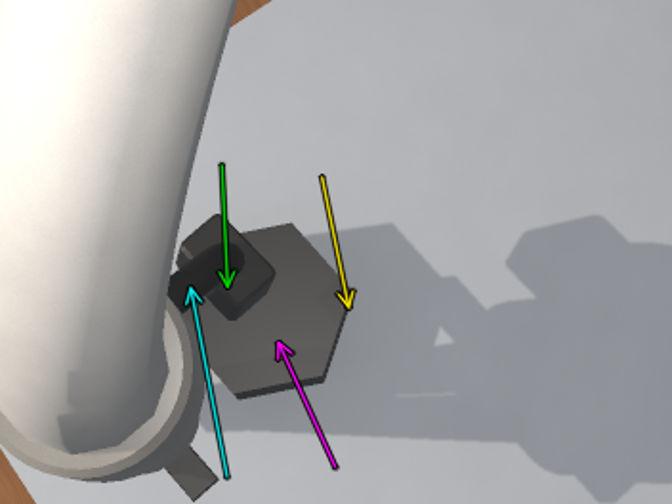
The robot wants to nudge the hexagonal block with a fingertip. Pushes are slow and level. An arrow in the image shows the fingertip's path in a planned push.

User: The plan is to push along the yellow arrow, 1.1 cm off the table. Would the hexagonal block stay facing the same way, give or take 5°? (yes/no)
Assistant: no
